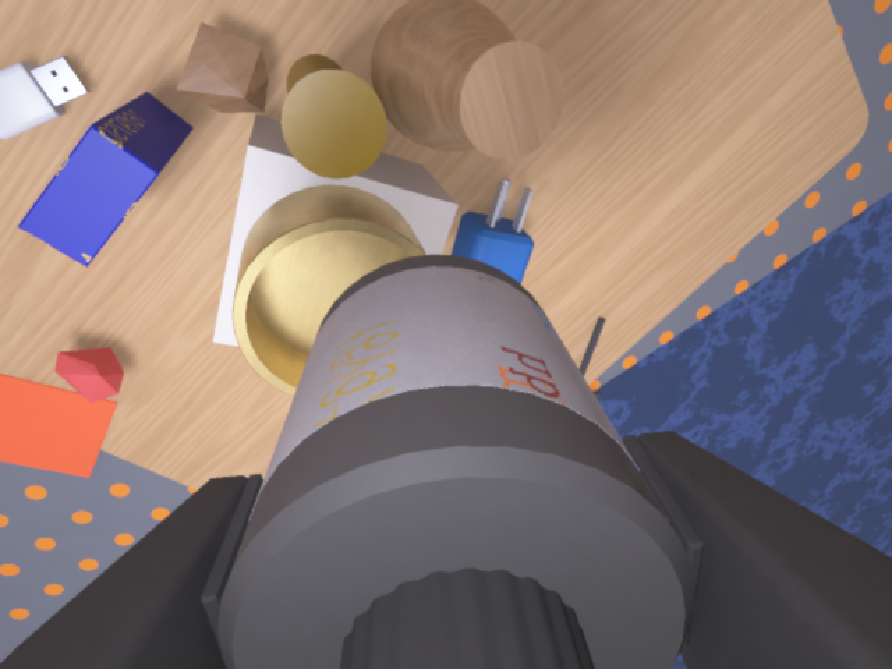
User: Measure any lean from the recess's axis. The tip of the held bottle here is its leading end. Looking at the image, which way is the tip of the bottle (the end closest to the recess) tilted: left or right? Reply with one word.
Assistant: right

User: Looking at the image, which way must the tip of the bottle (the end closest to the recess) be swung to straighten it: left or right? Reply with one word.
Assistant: left

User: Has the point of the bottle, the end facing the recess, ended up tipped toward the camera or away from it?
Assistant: Away from it

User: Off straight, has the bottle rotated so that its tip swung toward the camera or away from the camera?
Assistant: Away from the camera

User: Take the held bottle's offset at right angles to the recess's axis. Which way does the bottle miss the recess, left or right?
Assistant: right

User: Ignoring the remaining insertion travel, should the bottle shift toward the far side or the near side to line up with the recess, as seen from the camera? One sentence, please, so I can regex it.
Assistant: It should shift toward the far side.

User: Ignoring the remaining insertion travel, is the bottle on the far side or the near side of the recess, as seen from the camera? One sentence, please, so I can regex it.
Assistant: It is on the near side.
